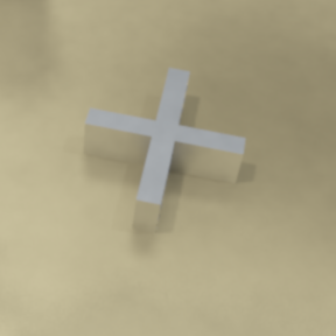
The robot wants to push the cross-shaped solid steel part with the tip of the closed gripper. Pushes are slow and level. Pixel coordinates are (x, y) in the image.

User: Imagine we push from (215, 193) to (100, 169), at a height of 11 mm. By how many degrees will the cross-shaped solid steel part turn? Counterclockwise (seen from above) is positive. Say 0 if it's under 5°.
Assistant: -42

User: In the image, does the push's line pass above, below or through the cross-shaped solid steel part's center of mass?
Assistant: Below it

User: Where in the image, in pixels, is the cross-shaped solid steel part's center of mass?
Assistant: (162, 145)

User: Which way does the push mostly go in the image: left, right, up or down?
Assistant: left
